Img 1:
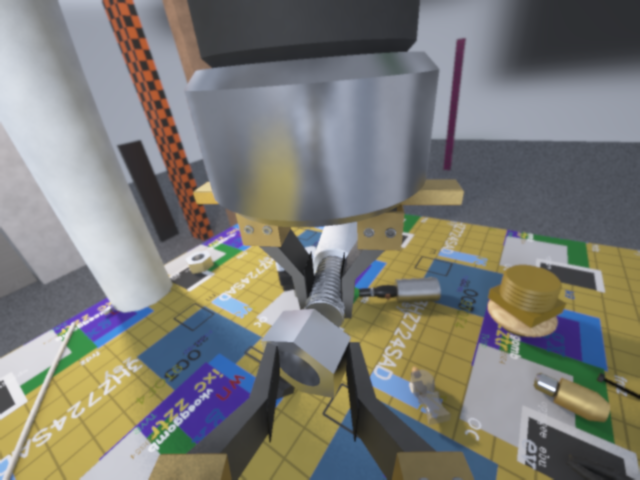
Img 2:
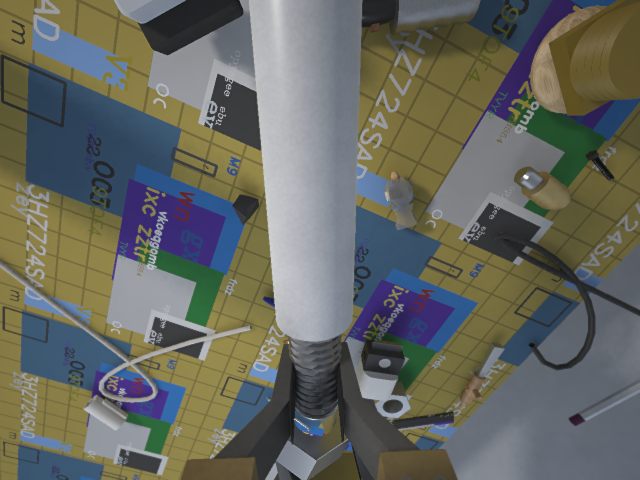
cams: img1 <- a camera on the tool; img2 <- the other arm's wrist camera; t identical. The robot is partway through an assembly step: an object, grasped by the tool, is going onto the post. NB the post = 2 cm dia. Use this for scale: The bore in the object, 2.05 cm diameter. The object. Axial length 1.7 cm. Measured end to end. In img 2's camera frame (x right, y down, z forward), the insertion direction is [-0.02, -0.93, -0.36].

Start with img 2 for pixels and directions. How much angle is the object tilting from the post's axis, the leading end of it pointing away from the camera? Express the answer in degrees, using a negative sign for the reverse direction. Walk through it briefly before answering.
Leading end at (313, 410)
10 mm back along its center line: (307, 423)
If it were straight, that would be at (314, 426)
The difference has a component of 2.6 px further from the camera
At about 2.18 px/mm, that's 2.6 / 2.18 = 1.2 mm
Its tail end leans asin(1.2 / 10) = 7° that way, so its leading end points nearer to the camera
=> -7

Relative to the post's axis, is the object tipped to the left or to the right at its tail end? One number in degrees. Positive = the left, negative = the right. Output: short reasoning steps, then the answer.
Leading end at (313, 410)
10 mm back along its center line: (307, 423)
If it were straight, that would be at (314, 426)
The difference has a component of 6.7 px to the left
At about 2.27 px/mm, that's 6.7 / 2.27 = 3.0 mm
Its tail end leans asin(3.0 / 10) = 17° that way, so its leading end points to the right
=> +17

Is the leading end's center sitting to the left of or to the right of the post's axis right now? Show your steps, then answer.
Leading end at (313, 410), post at (316, 398)
Gap along the axis ≈ 9.5 mm
Pushed straight on, it lands at (313, 394)
Its miss has a component of 3.3 px to the left
Scale that way ≈ 2.43 px/mm
Offset = 3.3 / 2.43 = 1.4 mm
=> Left

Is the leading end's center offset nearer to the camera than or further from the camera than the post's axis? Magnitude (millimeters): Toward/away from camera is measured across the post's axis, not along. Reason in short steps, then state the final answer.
Img 2: leading end at (313, 410), post at (316, 398)
Img 1: leading end at (316, 336), post at (322, 317)
Let g be the gap along the axis, d the offset away from img 2's camera, and s the offset to the right in img 2
s ≈ -1.4 mm
In img 2 it looks 4.4 mm out along the axis: 0.64 g - 0.77 d - 0.01 s = 4.4
In img 1 it looks 8.4 mm out along the axis: 0.7 g + 0.69 d - 0.15 s = 8.4
Solving: g = 9.5 mm, d = 2.2 mm
=> Further, 2.2 mm

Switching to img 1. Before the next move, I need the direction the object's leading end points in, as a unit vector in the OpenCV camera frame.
[0.45, -0.54, 0.71]

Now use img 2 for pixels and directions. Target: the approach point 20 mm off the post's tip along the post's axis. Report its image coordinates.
(317, 432)

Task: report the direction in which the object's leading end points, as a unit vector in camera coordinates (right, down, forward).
[0.28, -0.85, -0.44]

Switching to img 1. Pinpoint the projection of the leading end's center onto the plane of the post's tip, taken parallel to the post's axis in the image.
(320, 320)
